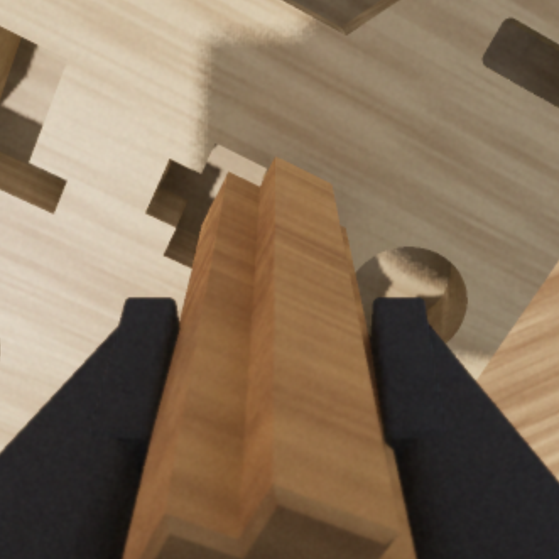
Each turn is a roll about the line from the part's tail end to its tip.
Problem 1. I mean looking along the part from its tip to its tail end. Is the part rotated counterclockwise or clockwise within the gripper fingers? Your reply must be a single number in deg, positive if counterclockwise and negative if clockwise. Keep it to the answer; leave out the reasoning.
28
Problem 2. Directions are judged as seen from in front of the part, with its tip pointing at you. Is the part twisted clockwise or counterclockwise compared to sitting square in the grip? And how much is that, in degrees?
Counterclockwise, 28°
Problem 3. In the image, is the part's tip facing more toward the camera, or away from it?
Away
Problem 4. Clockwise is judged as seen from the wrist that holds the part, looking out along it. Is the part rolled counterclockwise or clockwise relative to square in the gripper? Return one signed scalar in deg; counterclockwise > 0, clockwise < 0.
-28
